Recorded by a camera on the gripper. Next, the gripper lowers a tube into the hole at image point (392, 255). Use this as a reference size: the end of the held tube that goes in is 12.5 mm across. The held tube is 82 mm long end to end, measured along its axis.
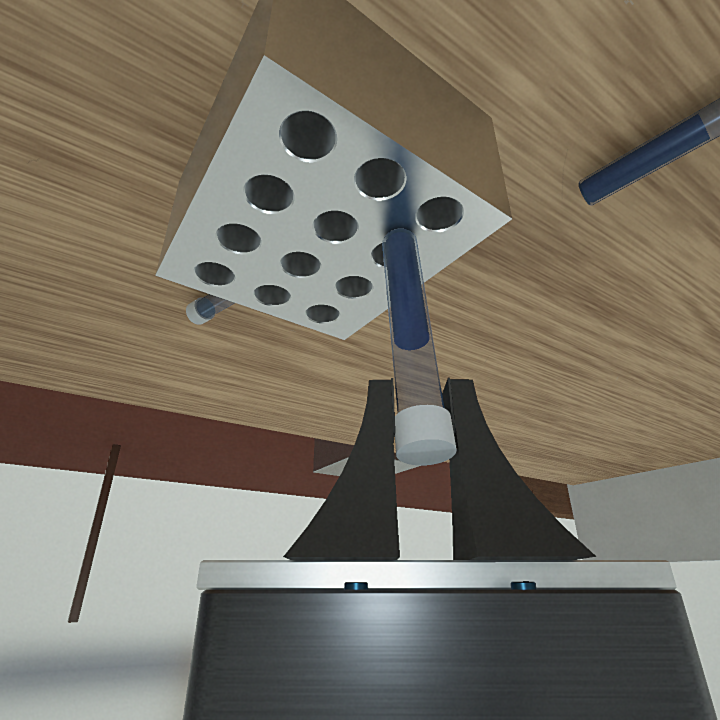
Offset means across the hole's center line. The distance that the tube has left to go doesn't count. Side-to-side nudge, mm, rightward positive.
-3 mm
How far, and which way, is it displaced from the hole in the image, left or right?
3 mm right
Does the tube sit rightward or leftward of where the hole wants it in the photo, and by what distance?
Rightward, 3 mm
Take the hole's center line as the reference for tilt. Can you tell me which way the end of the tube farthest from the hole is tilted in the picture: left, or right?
Right
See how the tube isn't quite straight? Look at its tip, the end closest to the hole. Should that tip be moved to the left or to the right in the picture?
Right
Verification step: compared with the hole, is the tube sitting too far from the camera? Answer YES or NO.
NO
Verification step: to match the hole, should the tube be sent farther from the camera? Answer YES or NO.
YES
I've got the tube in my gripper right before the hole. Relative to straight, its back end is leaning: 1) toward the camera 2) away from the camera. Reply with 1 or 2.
1
